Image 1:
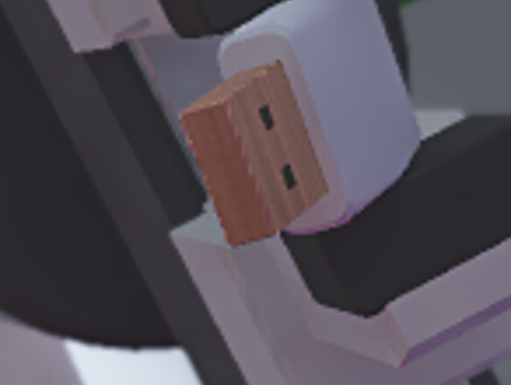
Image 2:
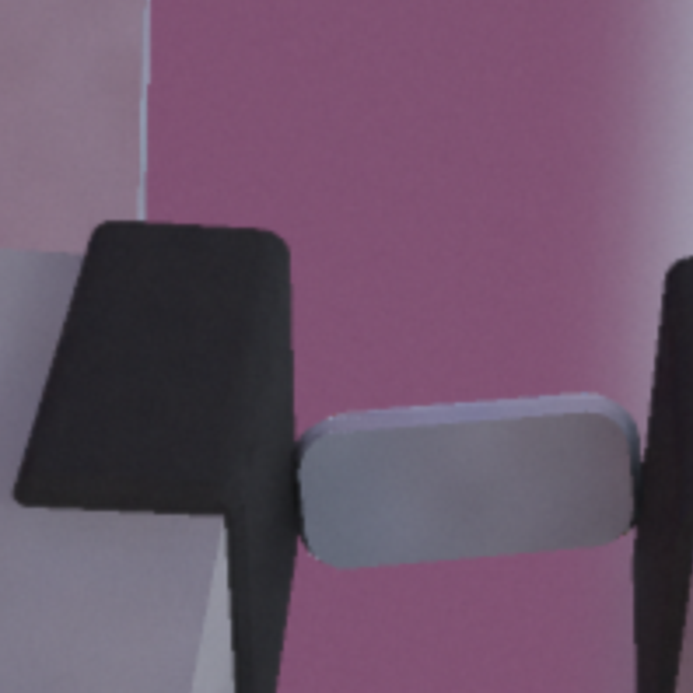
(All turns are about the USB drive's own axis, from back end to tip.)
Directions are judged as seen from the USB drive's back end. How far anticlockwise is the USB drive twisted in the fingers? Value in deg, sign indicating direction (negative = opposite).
8
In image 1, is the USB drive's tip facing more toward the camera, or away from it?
toward
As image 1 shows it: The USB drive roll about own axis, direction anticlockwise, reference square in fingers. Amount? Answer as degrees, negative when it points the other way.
-8
